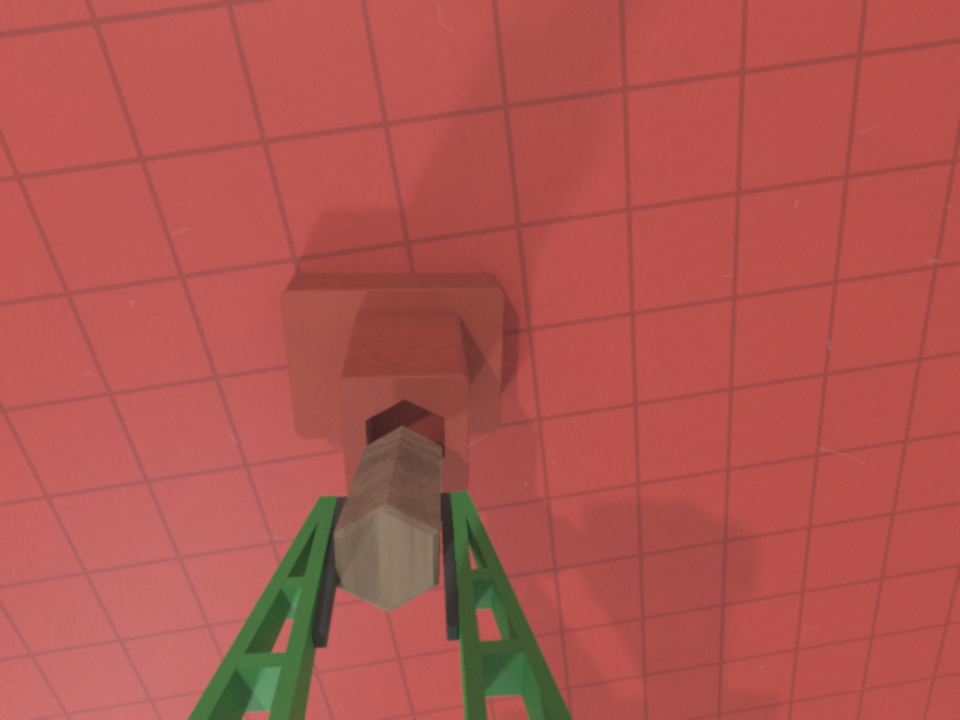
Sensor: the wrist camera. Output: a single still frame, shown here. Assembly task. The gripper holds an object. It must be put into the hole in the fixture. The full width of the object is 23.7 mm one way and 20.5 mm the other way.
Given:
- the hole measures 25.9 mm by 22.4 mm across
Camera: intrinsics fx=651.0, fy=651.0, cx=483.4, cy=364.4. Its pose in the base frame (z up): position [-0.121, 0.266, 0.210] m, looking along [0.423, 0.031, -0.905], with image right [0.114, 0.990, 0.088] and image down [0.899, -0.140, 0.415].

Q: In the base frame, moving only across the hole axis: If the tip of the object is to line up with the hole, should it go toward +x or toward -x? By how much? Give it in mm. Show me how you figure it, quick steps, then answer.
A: Move to the right ≈ 0.2 mm, along [0.20, 0.98, 0.00]
Move away from the viewer ≈ -1.8 mm, along [0.98, -0.20, 0.00]
x: 0.2 × 0.2 + -1.8 × 0.98 = -1.7 mm
Answer: -x, 1.7 mm

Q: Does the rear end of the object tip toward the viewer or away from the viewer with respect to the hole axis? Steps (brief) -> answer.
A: If it were straight, the object would be seen about 33° from end-on
It's seen about 22° from end-on
Its rear end leans 33 - 22 = 11° toward the viewer, so its tip points away from the viewer
Answer: Toward

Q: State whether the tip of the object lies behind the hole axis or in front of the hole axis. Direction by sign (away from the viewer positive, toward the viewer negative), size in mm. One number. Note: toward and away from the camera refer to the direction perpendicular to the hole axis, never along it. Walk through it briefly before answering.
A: Tip at (403, 465), hole at (405, 439)
Gap along the axis ≈ 10.9 mm
Pushed straight in, it lands at (404, 444)
Its miss has a component of 5.4 px away from the viewer
Scale that way ≈ 2.99 px/mm
Offset = 5.4 / 2.99 = 1.8 mm
Answer: 1.8

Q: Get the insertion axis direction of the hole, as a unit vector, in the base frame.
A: [0.00, 0.00, -1.00]

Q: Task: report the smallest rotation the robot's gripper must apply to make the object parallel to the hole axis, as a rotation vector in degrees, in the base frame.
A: [0, 12, 0]

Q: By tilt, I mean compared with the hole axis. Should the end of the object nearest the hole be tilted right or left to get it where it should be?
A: left

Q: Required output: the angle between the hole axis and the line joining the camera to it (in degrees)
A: 31°

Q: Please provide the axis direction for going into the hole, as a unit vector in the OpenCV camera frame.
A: [-0.09, -0.42, 0.91]

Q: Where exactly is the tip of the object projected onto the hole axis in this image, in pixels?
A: (405, 460)
